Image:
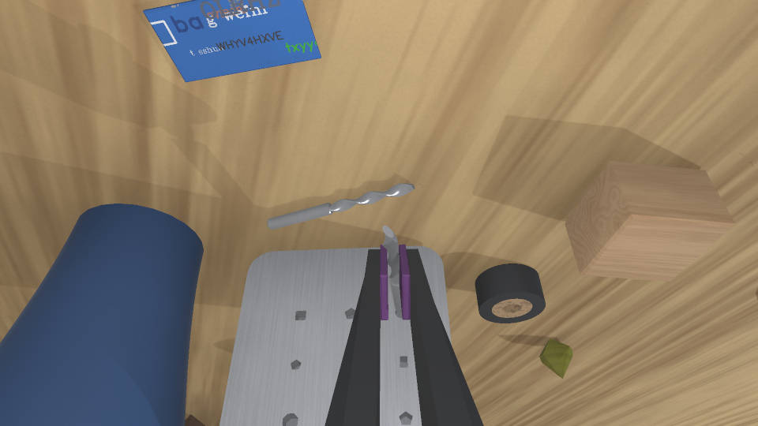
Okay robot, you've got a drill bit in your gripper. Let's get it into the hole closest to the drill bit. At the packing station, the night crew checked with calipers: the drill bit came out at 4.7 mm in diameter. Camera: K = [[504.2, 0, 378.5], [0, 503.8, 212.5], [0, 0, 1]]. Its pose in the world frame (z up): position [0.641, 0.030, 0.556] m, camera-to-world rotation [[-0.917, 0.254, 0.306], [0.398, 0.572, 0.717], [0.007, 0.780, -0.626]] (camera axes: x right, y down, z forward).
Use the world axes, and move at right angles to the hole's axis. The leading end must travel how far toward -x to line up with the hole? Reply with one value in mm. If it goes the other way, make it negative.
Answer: 0
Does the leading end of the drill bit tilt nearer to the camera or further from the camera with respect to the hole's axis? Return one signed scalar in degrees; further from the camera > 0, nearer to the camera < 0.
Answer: 8
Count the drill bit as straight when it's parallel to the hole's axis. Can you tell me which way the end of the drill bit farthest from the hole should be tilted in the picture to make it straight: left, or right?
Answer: Right
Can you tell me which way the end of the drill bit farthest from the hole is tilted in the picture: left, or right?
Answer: Left
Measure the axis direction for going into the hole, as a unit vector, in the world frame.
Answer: [0.35, 0.94, 0.00]
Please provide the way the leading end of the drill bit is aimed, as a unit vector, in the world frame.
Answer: [0.30, 0.94, -0.14]
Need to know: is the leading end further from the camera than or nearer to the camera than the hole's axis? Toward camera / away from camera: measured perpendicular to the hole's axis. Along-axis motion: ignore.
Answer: nearer
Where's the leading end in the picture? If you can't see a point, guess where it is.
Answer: (401, 307)
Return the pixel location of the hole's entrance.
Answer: (401, 312)
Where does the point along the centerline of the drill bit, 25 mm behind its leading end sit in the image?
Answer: (396, 282)
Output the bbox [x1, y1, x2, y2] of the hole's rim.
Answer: [395, 306, 408, 318]
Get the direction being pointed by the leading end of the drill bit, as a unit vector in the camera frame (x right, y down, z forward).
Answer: [0.10, 0.51, 0.85]
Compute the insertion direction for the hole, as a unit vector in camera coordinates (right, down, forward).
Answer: [0.06, 0.62, 0.78]
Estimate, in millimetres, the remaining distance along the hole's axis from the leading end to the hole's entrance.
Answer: 7 mm
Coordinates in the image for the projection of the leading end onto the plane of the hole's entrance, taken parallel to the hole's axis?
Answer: (401, 316)
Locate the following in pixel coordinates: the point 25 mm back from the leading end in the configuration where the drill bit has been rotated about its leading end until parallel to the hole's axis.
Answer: (399, 273)
